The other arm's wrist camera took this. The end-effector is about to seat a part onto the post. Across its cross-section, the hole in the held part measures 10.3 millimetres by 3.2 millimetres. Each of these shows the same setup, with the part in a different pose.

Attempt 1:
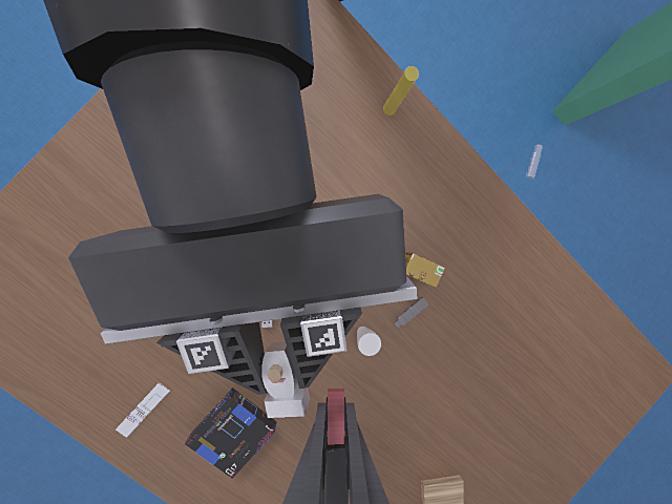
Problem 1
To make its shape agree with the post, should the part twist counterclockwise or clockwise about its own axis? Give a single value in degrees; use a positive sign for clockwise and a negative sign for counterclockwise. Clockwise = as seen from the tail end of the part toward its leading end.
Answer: -7

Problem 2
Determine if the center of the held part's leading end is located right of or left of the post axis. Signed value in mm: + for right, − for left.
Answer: -25

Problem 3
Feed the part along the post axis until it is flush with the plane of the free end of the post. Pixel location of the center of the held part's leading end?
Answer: (289, 411)

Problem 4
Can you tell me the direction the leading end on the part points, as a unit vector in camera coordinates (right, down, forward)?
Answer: [0.14, 0.98, 0.17]

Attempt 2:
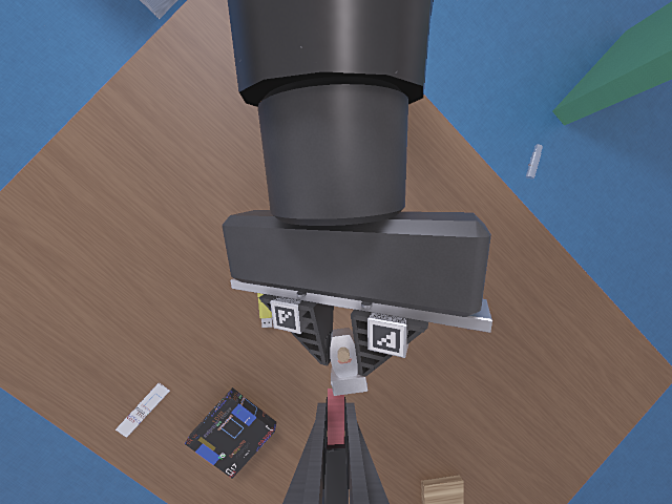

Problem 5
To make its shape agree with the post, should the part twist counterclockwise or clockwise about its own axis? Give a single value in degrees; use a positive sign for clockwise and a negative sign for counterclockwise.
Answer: -2

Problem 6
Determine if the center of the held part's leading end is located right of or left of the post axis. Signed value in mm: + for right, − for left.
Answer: 8

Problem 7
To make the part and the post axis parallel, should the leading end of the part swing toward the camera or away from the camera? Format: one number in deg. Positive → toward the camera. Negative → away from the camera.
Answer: 1

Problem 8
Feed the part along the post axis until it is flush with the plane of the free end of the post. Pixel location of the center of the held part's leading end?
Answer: (350, 388)

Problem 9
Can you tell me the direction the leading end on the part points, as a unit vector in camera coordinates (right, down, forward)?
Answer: [0.16, 0.97, 0.18]

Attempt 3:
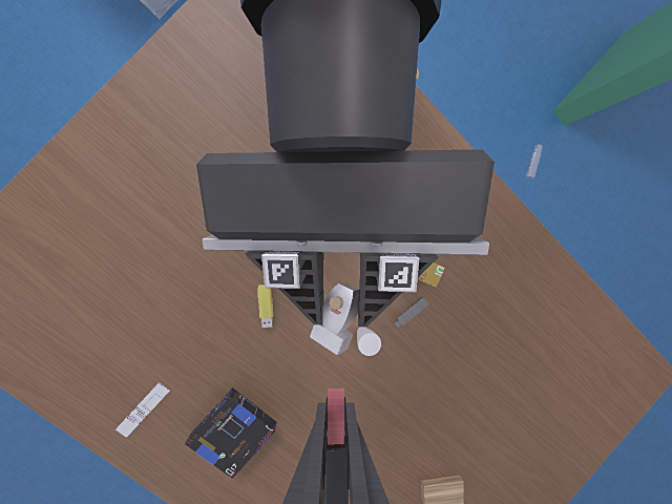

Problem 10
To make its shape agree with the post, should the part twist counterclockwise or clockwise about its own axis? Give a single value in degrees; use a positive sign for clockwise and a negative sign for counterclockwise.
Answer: -33

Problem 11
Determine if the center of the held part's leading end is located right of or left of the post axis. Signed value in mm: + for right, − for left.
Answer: -4

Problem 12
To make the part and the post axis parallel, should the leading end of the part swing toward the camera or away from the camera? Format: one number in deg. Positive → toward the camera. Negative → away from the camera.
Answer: -2

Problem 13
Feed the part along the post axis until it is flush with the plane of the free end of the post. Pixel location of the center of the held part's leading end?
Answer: (328, 390)

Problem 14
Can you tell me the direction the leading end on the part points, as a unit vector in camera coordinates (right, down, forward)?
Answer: [-0.33, 0.94, 0.12]

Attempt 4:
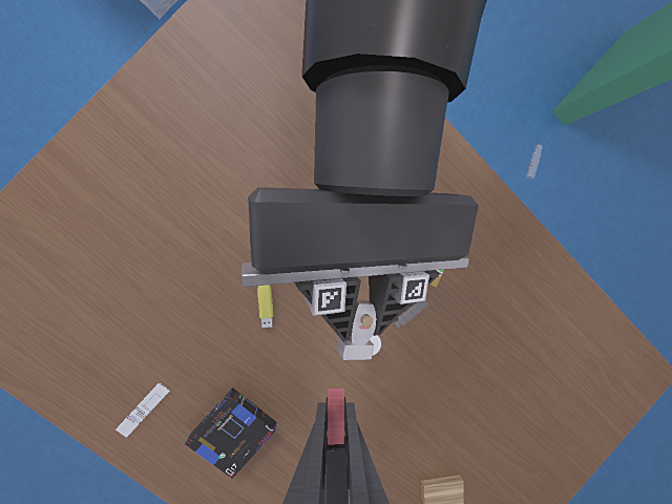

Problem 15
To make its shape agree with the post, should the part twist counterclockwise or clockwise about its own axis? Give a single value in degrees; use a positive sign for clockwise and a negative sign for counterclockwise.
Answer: 17

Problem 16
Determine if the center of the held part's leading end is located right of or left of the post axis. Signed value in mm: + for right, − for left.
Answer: 10

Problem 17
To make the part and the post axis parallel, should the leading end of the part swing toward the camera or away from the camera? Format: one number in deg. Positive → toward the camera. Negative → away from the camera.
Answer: -5

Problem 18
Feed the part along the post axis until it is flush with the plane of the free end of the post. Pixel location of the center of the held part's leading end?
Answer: (353, 373)

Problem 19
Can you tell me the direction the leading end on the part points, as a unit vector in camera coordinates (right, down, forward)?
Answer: [-0.16, 0.98, 0.09]

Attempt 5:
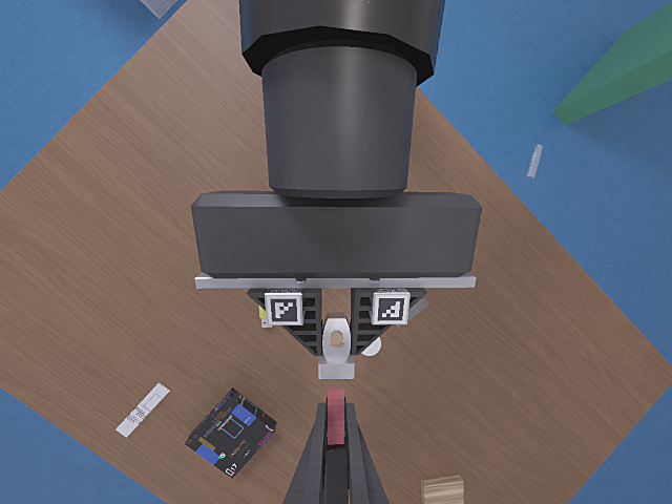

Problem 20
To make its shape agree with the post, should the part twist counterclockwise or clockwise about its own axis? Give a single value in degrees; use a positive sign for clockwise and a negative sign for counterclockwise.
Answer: 0

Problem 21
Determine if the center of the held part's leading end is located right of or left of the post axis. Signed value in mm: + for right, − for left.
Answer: 0

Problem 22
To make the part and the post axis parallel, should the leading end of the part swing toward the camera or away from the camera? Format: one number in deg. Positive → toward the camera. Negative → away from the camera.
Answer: 0

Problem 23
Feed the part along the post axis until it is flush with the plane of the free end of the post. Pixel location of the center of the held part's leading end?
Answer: (336, 389)

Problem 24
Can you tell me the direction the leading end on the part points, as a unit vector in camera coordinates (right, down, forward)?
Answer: [0.00, 0.99, 0.17]

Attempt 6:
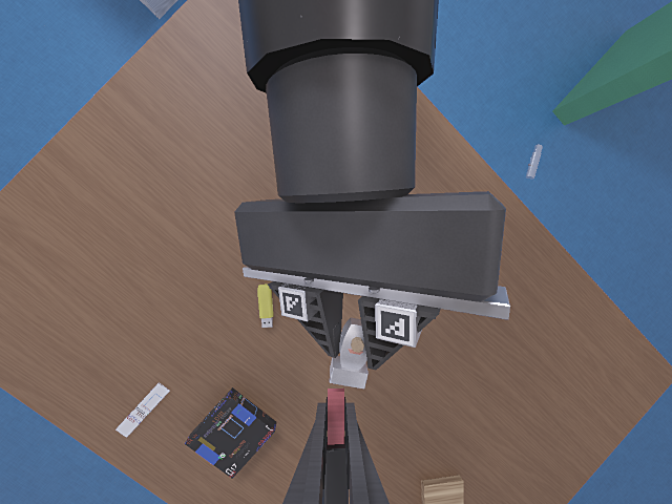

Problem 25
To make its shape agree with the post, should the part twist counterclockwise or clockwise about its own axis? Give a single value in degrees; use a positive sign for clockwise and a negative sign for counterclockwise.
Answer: -1

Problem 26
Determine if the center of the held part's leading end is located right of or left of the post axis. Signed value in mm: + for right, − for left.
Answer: 6

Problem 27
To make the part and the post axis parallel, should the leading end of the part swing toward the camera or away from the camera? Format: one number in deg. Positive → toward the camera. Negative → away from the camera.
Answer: -1

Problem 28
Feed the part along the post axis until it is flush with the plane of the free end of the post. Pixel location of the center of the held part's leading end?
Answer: (346, 393)

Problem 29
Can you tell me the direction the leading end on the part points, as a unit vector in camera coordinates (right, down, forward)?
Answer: [-0.20, 0.97, 0.16]

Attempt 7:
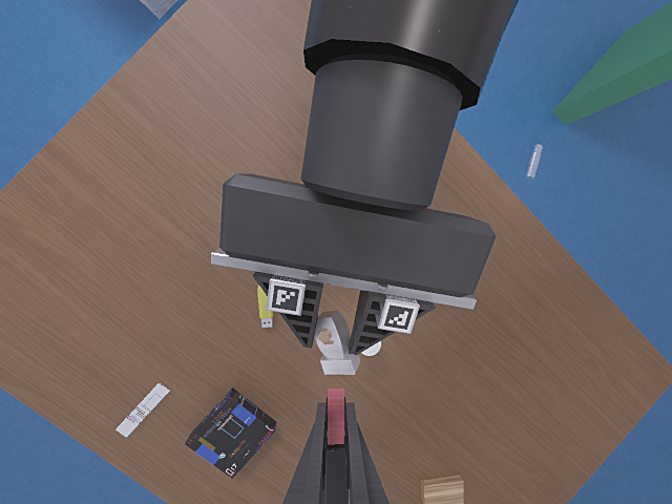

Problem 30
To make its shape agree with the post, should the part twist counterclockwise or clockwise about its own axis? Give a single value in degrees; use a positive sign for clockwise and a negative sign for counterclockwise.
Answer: -24

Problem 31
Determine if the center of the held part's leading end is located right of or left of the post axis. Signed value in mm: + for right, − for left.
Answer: 4

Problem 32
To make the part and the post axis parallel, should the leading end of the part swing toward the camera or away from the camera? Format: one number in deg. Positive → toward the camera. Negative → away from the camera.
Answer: 0

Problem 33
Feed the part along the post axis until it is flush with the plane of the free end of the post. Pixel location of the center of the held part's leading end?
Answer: (342, 384)

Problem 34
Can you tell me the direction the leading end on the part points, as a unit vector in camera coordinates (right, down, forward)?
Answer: [0.27, 0.95, 0.15]
